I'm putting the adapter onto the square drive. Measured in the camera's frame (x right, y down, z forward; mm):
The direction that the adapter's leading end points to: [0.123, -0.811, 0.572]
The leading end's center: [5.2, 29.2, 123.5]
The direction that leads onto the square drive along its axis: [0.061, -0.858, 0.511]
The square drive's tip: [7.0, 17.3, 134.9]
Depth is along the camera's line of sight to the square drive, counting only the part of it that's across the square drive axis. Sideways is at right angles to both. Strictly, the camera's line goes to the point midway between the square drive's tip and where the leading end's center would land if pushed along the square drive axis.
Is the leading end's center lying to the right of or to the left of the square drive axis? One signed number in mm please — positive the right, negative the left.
-0.8

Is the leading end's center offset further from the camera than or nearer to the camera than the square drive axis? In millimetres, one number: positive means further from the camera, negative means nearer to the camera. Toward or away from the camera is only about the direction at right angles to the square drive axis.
-3.7

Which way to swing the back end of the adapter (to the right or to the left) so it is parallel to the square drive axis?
Right

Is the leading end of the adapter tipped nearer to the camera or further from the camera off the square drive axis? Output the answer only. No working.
Further
